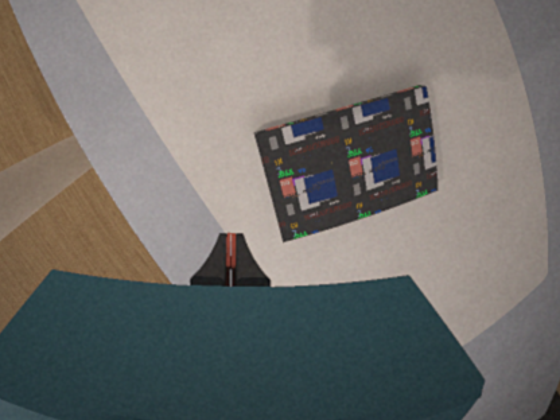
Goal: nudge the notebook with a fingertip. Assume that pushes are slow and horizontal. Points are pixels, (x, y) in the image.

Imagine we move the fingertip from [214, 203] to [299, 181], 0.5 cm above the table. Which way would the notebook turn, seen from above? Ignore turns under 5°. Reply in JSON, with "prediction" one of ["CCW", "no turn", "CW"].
{"prediction": "no turn"}

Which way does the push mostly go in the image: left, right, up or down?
right
